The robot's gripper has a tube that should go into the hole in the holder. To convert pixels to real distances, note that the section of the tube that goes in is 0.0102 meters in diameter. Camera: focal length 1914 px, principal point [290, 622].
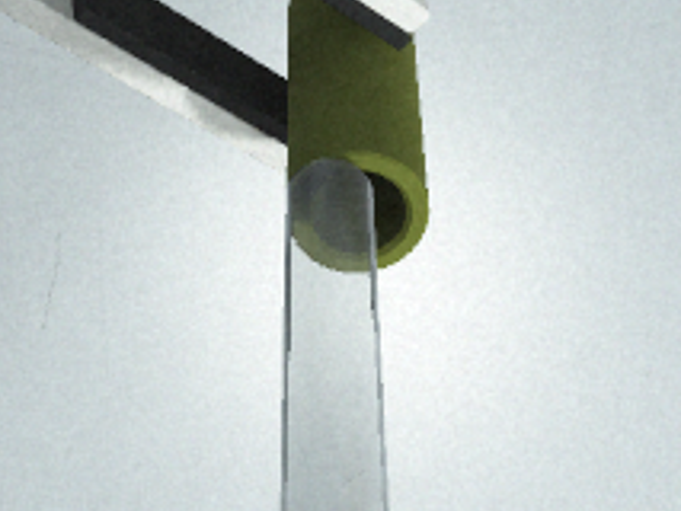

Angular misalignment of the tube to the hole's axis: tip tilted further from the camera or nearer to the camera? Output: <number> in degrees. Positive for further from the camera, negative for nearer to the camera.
+4

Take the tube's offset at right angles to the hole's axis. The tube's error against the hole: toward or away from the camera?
Toward

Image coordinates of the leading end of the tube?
[329, 193]

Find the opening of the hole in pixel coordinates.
[358, 216]

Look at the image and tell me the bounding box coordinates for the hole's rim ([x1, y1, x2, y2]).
[309, 173, 406, 256]

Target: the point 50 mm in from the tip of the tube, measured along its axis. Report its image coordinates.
[333, 448]

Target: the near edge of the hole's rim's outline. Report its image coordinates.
[357, 174]

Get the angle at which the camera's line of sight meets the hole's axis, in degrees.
33°

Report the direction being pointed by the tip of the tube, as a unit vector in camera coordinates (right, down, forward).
[0.01, -0.66, 0.75]

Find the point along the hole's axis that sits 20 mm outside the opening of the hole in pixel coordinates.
[362, 316]

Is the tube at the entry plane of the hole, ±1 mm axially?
Yes

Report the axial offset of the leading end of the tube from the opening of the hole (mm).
0 mm

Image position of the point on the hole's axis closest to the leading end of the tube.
[358, 218]

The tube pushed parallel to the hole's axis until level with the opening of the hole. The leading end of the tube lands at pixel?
[329, 191]
